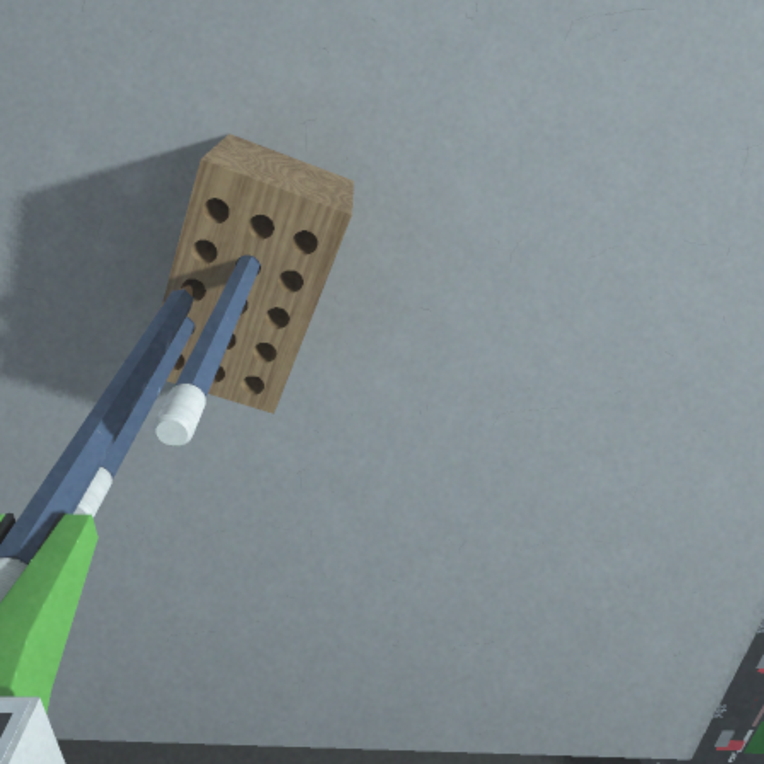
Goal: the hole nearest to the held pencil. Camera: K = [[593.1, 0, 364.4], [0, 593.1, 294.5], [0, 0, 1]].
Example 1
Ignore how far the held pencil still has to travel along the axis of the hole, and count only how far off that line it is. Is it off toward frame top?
Yes
